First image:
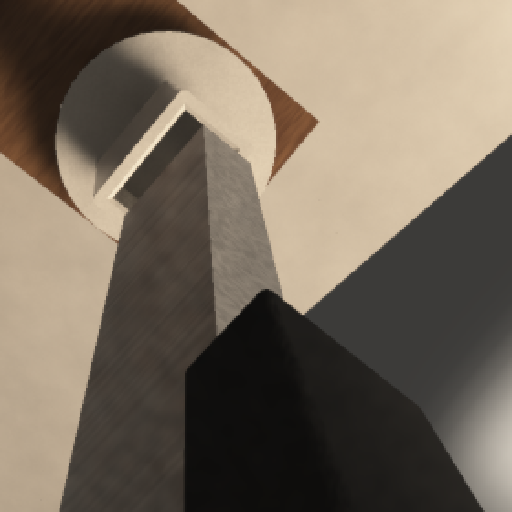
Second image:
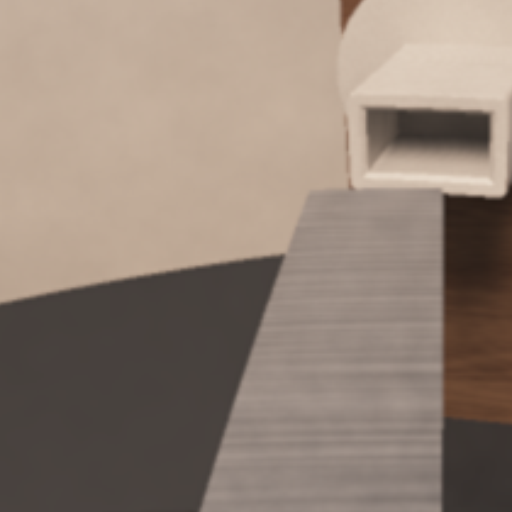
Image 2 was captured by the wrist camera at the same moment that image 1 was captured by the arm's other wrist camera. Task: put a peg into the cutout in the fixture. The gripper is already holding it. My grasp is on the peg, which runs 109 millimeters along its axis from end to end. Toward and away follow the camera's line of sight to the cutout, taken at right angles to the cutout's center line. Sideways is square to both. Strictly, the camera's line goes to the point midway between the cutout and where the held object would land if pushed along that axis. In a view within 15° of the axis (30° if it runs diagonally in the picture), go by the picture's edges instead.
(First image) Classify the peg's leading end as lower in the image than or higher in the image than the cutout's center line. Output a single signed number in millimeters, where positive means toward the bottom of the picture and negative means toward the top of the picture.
-2
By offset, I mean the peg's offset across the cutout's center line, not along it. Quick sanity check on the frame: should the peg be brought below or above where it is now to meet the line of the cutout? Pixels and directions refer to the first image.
Below
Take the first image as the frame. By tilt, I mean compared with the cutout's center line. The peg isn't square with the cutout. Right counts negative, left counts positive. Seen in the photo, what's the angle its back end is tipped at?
6°
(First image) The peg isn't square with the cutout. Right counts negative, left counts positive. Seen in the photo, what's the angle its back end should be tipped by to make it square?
-6°
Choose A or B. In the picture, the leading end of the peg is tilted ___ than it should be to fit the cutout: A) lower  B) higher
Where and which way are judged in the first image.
B
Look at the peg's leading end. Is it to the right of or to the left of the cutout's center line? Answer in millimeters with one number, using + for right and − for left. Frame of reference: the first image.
-1
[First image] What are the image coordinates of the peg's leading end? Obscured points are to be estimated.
(186, 190)
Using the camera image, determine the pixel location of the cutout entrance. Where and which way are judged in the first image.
(173, 174)
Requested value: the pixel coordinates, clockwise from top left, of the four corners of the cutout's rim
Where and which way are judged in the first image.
(185, 109), (234, 149), (161, 237), (112, 198)
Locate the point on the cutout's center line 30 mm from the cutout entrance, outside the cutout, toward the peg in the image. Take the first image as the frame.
(187, 198)
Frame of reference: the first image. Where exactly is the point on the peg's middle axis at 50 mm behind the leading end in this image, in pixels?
(184, 325)
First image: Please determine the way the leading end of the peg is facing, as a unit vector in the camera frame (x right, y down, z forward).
[0.00, -0.28, 0.96]
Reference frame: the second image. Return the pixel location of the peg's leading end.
(376, 217)
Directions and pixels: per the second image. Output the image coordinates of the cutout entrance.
(426, 144)
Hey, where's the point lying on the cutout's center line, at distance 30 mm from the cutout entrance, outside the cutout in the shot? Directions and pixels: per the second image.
(391, 197)
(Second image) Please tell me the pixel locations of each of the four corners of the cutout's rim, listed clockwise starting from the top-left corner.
(364, 110), (490, 115), (489, 180), (366, 174)
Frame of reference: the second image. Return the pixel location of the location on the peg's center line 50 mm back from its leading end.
(351, 368)
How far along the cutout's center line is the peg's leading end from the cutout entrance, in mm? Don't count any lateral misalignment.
35 mm
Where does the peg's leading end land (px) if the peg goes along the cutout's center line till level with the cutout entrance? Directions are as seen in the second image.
(419, 153)
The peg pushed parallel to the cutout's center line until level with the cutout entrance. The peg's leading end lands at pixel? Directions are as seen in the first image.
(170, 163)
